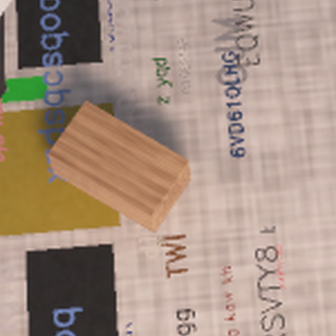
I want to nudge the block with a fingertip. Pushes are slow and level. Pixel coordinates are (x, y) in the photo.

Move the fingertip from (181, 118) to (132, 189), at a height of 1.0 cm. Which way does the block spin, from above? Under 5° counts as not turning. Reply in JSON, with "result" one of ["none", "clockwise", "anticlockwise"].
{"result": "clockwise"}
